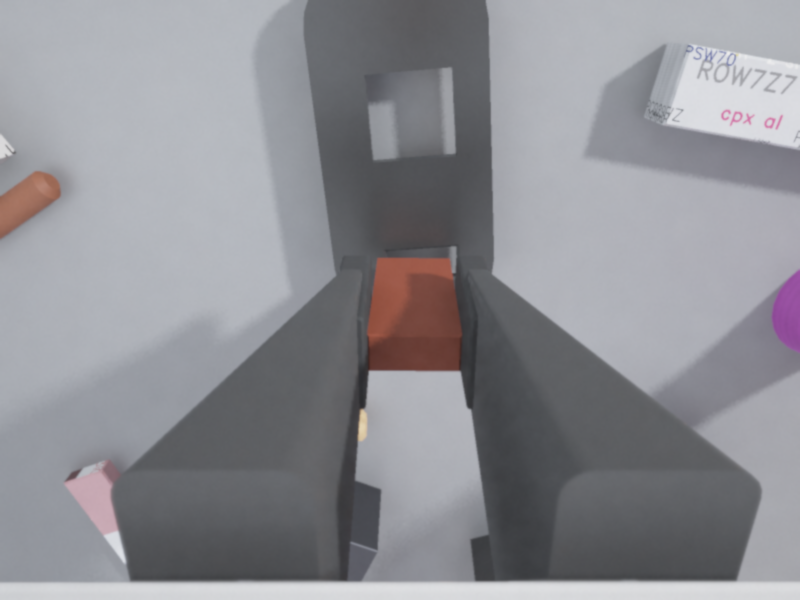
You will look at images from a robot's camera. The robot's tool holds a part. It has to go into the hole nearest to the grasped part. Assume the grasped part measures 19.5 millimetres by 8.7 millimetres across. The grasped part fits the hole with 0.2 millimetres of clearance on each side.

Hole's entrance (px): (422, 264)
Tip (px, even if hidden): (413, 272)
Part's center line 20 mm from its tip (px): (413, 302)
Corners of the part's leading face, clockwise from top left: (379, 258), (448, 259), (447, 286), (379, 285)
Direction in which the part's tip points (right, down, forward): [0.02, -0.41, 0.91]
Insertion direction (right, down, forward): [0.02, -0.41, 0.91]
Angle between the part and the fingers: 1.0°
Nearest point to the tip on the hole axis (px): (422, 273)
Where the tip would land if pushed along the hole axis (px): (413, 264)
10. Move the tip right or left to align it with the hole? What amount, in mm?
2 mm right
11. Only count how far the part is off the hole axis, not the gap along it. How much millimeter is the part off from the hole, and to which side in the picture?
2 mm to the left
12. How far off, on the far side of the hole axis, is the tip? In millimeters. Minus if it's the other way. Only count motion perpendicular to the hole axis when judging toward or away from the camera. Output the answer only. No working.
0
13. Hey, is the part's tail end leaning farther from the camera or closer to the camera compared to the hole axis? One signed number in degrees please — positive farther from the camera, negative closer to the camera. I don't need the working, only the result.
0.0
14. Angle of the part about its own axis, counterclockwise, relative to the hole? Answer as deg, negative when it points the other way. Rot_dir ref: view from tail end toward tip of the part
-4.7
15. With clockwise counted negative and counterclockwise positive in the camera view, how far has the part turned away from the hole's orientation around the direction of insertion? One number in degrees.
-4.7°
